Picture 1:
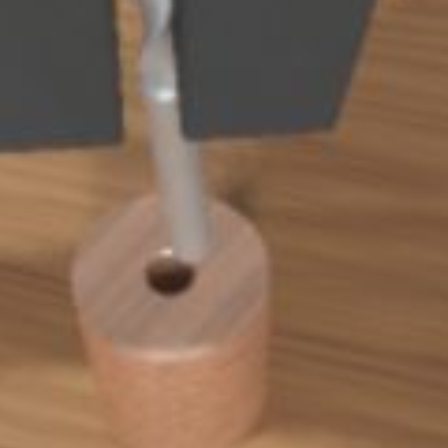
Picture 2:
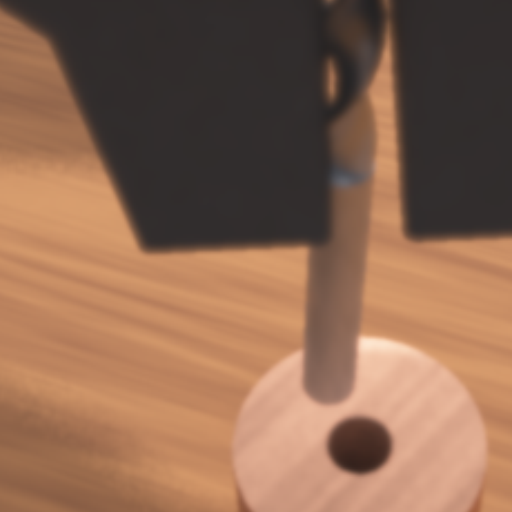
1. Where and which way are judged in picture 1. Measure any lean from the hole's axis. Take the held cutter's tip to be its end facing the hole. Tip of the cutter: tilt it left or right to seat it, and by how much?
Left by 3°
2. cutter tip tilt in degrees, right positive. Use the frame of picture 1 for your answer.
3
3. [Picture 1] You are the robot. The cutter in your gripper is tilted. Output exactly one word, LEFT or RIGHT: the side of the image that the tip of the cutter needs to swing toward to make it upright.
LEFT
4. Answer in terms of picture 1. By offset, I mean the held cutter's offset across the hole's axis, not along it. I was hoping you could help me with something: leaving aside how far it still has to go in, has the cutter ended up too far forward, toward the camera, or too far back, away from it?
forward
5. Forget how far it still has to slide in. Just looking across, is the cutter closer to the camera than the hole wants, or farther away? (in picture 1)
closer
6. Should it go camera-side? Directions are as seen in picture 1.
No.
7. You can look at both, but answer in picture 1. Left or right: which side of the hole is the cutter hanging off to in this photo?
right
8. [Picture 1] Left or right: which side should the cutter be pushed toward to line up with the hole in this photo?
left
